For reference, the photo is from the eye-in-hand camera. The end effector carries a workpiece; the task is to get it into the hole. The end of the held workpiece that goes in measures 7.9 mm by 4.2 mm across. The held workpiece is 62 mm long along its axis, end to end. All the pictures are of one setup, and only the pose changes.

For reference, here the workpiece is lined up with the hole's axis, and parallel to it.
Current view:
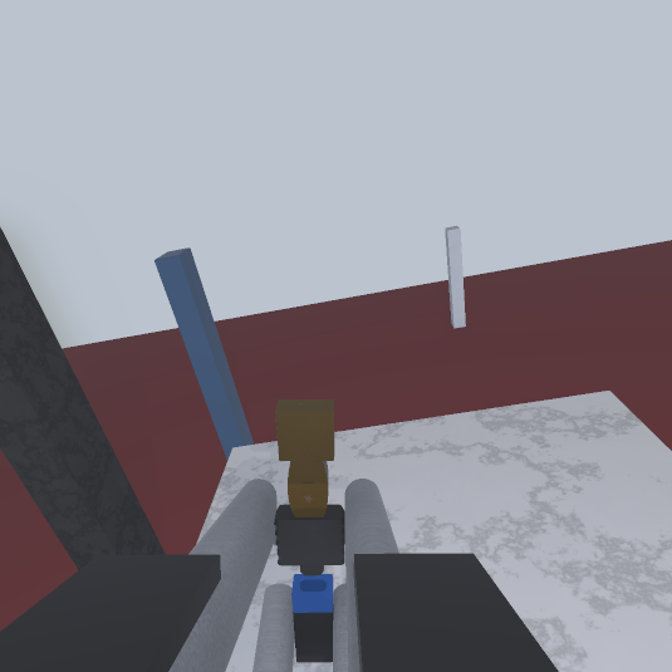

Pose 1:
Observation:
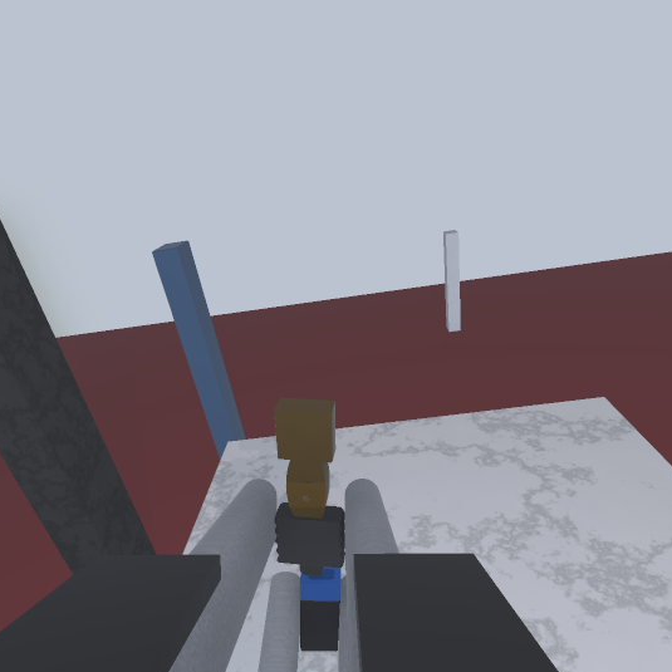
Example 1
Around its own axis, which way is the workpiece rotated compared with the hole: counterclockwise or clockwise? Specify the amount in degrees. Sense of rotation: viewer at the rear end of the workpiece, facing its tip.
8 degrees clockwise
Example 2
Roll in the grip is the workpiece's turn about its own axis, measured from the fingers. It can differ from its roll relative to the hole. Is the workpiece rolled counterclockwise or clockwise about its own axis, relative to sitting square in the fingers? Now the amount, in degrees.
8 degrees clockwise

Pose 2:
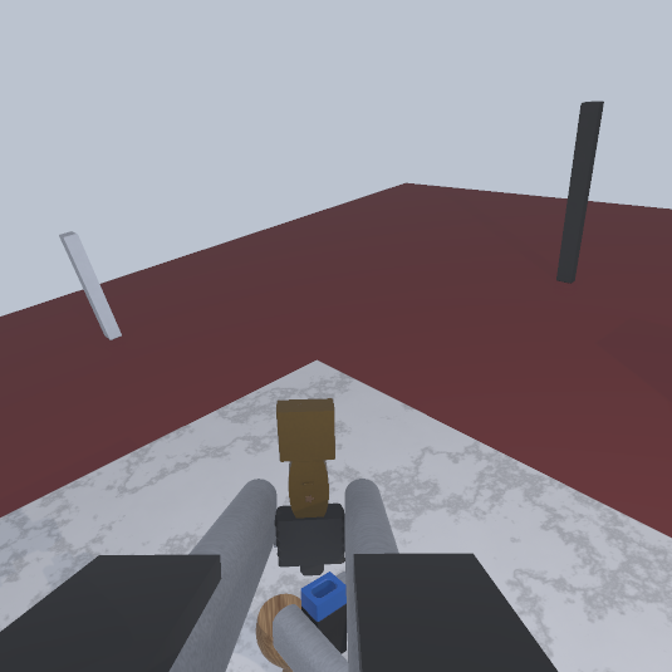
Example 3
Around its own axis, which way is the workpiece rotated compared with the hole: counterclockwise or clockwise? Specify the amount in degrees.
36 degrees clockwise
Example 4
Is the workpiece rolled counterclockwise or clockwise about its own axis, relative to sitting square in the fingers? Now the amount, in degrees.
4 degrees counterclockwise
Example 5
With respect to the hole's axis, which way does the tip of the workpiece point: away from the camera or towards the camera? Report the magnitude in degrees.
0 degrees

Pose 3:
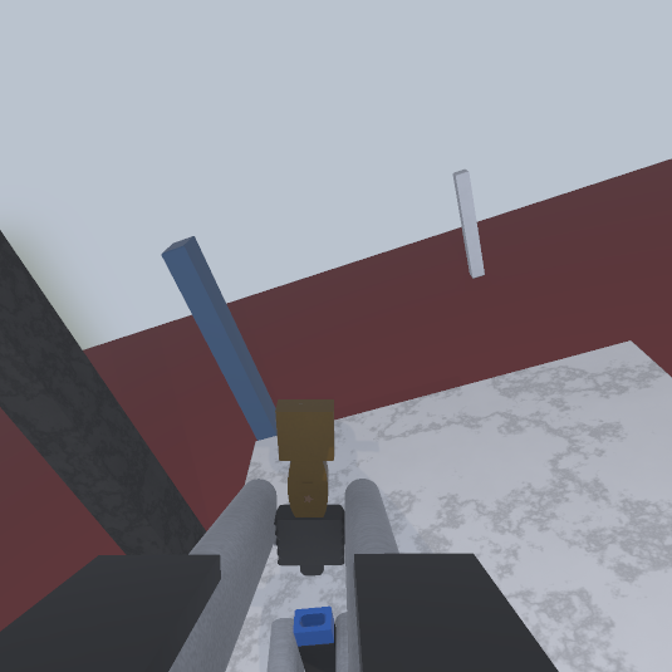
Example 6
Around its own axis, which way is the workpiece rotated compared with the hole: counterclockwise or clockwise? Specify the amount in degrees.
0 degrees
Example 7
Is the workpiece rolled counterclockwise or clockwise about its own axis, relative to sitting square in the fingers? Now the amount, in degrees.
0 degrees
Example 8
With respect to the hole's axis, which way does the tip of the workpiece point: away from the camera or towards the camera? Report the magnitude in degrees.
2 degrees towards

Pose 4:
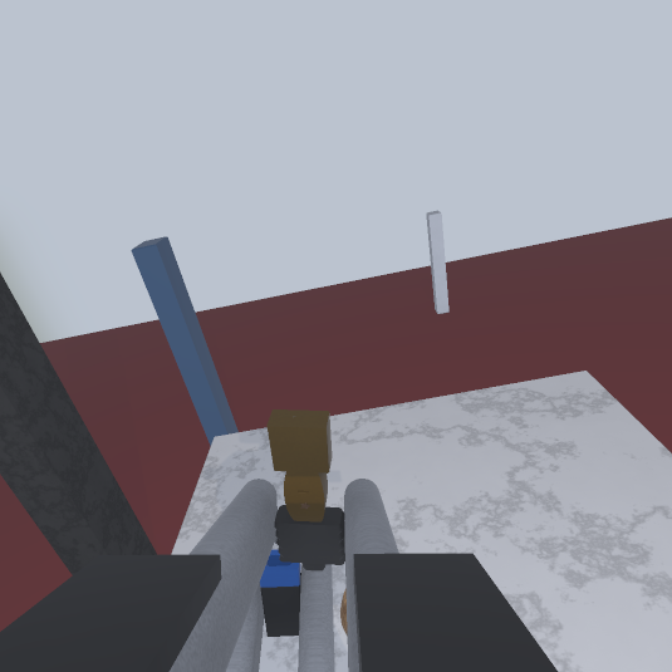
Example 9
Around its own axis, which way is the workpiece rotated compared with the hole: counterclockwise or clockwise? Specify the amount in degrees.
8 degrees clockwise
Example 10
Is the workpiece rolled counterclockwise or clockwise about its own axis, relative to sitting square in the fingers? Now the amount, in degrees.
6 degrees clockwise
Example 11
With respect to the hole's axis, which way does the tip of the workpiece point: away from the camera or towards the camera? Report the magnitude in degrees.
6 degrees away
